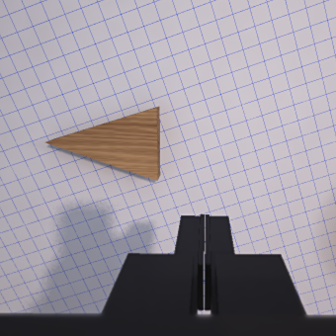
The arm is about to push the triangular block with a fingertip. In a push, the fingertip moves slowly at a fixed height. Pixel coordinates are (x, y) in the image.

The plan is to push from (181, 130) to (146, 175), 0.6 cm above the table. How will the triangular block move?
It slides, and turns clockwise by about 25° (seen from above).

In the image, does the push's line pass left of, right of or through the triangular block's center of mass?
Right of it

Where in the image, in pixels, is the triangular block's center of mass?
(122, 142)

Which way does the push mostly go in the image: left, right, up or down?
down
